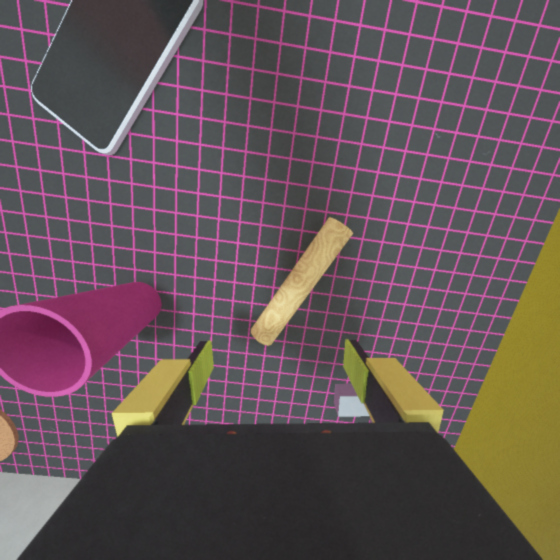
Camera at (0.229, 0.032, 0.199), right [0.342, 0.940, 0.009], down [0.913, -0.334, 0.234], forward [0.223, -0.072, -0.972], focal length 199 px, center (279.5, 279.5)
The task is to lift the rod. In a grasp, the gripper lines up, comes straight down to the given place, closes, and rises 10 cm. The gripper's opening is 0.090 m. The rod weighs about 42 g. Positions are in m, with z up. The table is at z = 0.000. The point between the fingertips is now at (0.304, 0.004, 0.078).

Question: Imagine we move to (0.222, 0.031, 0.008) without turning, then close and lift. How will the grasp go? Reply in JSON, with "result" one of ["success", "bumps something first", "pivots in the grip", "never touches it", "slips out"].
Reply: {"result": "bumps something first"}

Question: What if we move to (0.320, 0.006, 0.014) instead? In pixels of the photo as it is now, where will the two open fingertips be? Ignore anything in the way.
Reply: (240, 328) and (329, 327)

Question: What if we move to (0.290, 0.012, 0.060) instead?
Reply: (222, 320) and (341, 319)

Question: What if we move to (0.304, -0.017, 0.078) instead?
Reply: (184, 363) and (314, 362)

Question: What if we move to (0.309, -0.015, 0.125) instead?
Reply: (146, 436) and (339, 434)
